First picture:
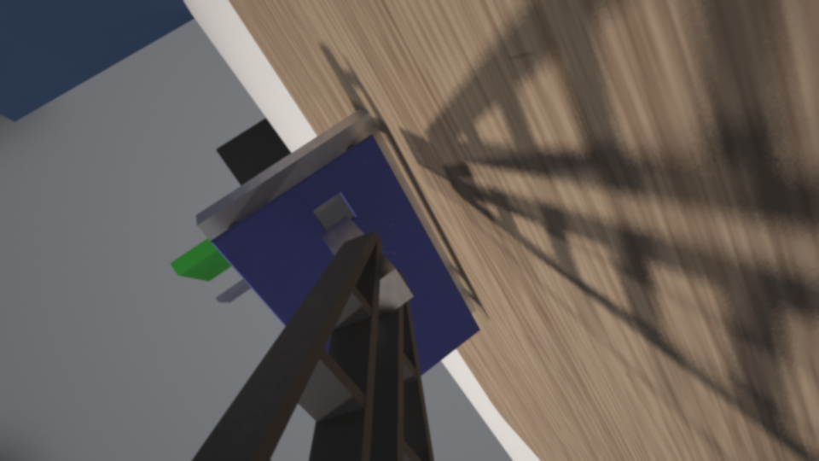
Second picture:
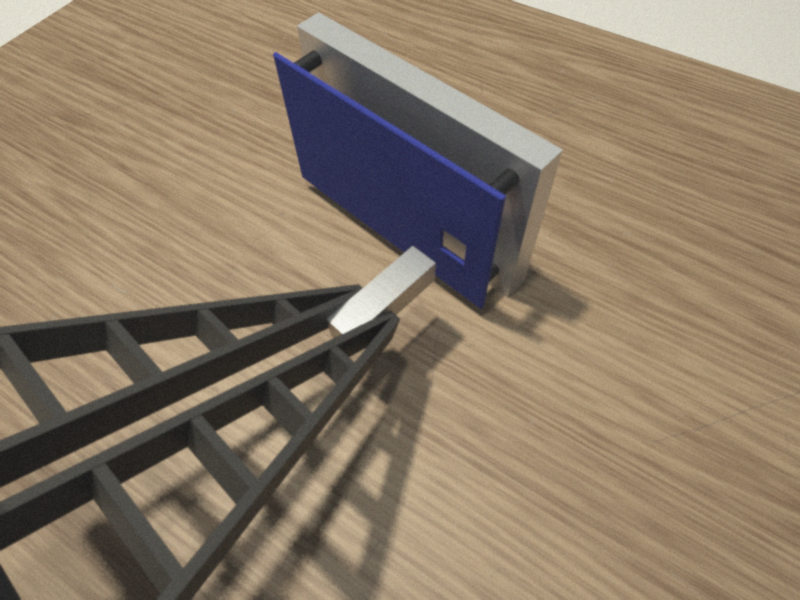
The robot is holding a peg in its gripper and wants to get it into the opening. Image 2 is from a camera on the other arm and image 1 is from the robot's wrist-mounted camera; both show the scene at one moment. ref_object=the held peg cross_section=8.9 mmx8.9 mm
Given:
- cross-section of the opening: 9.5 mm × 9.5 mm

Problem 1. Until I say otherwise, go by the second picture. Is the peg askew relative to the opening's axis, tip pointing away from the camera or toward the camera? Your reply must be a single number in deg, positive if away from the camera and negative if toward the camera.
0

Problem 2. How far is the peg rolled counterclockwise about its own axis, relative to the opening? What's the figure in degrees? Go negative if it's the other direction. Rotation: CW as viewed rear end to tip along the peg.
0

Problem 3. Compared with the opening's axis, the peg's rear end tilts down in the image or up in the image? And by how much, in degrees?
up, 1°

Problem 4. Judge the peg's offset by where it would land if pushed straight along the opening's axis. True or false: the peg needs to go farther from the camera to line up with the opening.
True

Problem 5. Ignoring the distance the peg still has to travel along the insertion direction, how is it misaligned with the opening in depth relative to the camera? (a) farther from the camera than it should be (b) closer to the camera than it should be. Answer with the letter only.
b

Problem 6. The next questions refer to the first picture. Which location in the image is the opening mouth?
(335, 214)

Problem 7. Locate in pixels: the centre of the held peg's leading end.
(341, 236)

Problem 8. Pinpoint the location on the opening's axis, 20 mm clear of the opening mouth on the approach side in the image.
(356, 239)

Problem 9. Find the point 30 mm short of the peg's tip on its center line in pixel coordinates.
(381, 287)

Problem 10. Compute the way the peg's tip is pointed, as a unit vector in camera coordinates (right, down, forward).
[-0.42, -0.36, 0.84]

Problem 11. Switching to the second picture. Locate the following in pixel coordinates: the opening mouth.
(452, 247)

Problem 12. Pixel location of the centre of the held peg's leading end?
(423, 263)

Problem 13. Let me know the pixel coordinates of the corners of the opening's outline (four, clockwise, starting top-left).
(441, 229), (465, 246), (463, 264), (439, 248)

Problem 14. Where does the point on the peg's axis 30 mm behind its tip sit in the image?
(349, 328)

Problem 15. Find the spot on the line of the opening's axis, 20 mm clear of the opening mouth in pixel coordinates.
(407, 288)

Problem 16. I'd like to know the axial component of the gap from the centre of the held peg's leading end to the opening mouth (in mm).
11.7 mm

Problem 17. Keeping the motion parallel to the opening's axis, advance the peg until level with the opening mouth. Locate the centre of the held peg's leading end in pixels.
(449, 239)

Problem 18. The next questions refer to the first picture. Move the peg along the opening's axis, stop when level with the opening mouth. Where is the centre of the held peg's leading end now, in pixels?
(330, 222)
